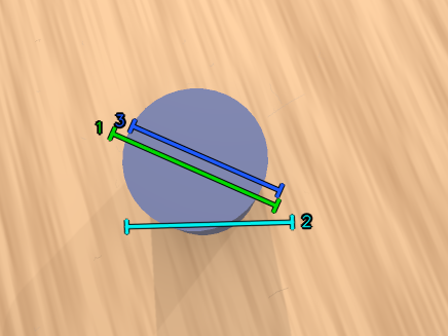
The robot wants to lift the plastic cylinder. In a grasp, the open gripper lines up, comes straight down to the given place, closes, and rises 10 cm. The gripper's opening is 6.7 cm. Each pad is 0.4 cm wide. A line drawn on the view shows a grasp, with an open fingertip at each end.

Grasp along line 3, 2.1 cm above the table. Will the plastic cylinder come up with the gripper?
Yes
